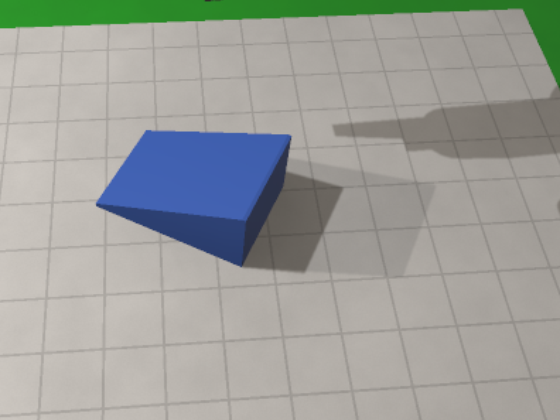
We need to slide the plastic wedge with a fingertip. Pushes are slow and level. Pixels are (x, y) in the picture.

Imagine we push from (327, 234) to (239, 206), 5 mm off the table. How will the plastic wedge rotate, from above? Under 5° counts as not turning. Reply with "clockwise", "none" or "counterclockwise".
none
